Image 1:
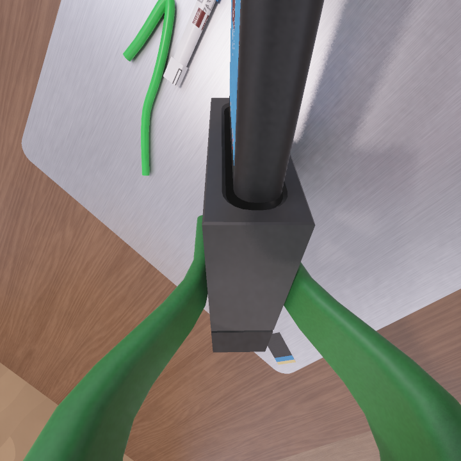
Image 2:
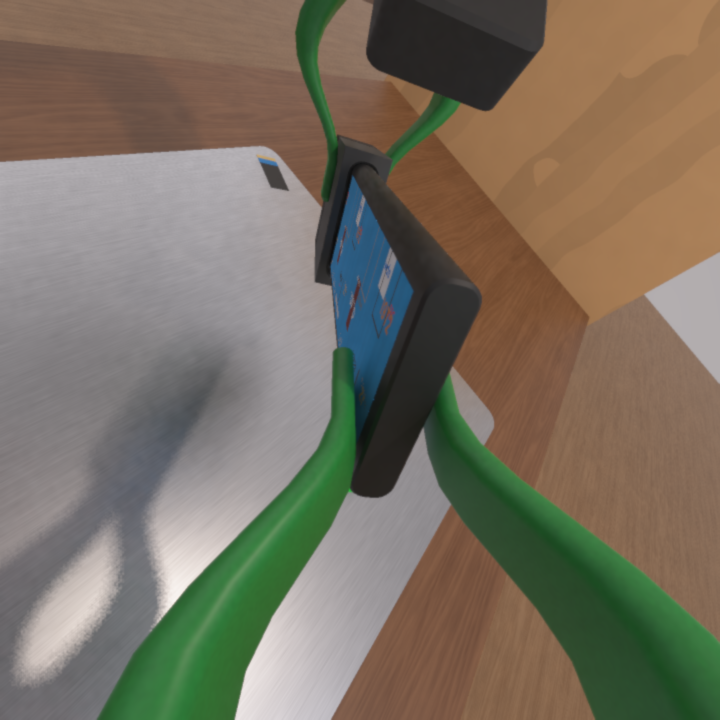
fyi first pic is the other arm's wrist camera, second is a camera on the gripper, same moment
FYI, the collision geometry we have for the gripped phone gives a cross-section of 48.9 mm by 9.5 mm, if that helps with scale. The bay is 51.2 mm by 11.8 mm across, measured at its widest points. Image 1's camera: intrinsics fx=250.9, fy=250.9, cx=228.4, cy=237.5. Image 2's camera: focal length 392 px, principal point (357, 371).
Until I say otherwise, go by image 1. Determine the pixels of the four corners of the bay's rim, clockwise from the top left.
(224, 102), (260, 102), (287, 207), (226, 207)
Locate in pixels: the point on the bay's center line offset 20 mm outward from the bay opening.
(255, 45)
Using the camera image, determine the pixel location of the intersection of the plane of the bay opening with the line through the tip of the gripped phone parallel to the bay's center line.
(249, 143)
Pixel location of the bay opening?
(247, 141)
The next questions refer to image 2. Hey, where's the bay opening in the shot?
(350, 226)
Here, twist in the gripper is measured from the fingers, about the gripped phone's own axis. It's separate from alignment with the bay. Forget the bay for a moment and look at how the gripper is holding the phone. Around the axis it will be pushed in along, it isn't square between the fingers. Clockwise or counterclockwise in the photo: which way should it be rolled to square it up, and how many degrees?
counterclockwise, 17 degrees
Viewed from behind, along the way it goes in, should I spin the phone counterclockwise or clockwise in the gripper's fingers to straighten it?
counterclockwise
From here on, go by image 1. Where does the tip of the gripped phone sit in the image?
(249, 141)
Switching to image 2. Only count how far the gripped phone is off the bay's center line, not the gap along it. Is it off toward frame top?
Yes
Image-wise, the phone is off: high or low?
High
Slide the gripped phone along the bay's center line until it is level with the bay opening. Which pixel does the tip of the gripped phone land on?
(350, 223)
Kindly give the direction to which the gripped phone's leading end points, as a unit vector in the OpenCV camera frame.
[-0.09, -0.56, 0.82]
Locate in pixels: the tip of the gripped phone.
(350, 223)
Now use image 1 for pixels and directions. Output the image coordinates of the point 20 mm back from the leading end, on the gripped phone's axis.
(257, 43)
